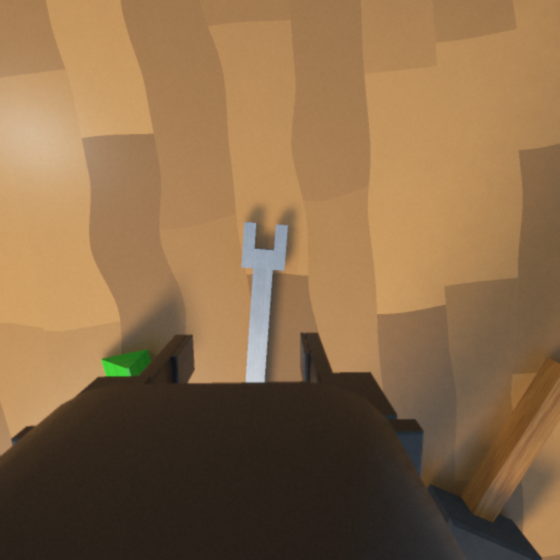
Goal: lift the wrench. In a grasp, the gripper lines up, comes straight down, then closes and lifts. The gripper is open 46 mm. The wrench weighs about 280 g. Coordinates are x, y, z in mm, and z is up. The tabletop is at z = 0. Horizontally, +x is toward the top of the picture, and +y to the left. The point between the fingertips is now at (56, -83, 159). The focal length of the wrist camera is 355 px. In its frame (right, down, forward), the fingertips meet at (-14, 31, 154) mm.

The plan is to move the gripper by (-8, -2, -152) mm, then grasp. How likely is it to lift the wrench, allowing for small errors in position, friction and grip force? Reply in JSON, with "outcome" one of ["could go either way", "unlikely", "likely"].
{"outcome": "likely"}

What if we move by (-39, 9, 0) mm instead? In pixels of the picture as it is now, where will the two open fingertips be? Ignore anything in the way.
(176, 434) and (278, 432)
